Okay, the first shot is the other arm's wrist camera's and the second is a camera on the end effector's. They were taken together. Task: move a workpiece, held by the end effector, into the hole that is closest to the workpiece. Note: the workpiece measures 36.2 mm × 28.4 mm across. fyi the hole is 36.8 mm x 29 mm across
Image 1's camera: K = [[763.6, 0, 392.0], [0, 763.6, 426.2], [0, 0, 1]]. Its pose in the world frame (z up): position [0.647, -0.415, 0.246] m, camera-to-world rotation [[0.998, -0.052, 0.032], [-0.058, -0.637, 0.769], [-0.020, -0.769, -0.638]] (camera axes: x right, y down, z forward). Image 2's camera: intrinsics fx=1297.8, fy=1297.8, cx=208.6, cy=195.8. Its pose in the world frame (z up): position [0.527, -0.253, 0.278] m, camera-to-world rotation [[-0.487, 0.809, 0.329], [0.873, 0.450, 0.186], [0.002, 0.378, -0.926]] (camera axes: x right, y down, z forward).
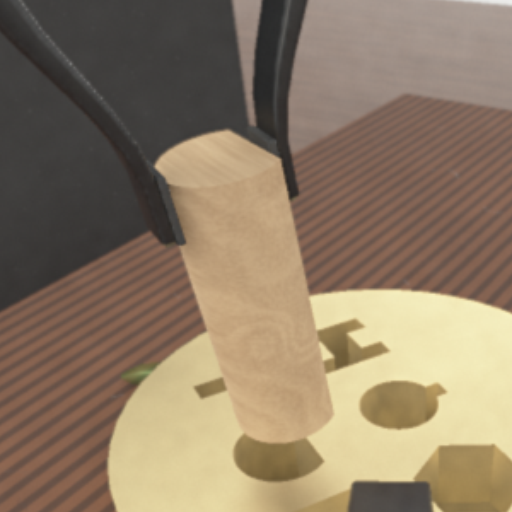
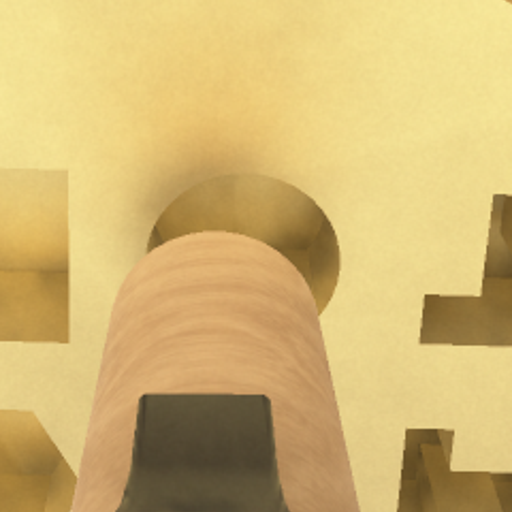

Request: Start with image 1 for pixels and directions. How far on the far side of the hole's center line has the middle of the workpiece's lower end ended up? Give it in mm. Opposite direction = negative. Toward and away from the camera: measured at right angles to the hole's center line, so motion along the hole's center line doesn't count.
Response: -4.3
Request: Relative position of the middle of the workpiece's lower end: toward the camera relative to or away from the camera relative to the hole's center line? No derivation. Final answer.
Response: Toward
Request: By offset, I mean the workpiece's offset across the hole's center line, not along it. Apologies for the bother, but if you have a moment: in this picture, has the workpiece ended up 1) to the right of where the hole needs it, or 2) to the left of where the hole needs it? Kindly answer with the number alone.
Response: 1
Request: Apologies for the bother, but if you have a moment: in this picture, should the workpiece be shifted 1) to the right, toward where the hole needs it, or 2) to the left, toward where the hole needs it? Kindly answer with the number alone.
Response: 2
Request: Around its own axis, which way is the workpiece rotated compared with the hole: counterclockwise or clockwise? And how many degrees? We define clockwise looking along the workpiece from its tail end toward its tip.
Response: Counterclockwise, 6 degrees
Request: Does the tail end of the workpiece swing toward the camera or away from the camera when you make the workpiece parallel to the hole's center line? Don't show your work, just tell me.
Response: Away
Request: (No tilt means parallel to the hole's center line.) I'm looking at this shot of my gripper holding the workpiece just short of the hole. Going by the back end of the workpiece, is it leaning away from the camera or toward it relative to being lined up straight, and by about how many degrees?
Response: Toward the camera, 2°
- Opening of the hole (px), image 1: (281, 448)
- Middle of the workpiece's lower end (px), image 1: (287, 407)
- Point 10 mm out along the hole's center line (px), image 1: (278, 427)
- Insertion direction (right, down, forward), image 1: [0.02, 0.77, 0.64]
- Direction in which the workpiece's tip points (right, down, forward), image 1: [0.10, 0.73, 0.68]
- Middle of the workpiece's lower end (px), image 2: (214, 330)
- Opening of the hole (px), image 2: (242, 264)
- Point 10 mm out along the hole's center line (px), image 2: (244, 287)
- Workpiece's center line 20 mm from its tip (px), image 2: (214, 379)
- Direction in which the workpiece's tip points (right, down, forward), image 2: [0.00, -0.28, 0.96]
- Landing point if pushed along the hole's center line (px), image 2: (213, 275)
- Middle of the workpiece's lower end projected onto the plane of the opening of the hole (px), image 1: (293, 454)
